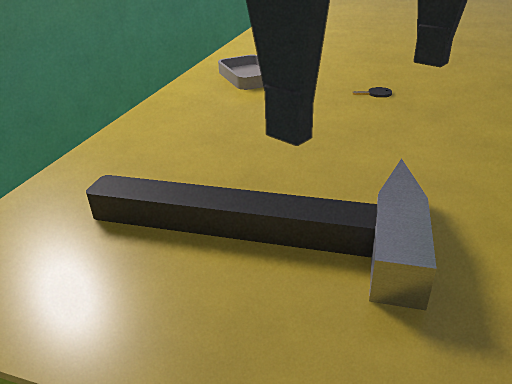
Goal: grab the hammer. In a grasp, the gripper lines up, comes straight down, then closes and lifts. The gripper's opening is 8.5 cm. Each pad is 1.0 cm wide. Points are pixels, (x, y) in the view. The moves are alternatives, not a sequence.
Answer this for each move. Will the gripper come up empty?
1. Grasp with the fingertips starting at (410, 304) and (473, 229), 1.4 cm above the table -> Yes
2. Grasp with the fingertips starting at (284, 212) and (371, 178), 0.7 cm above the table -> Yes
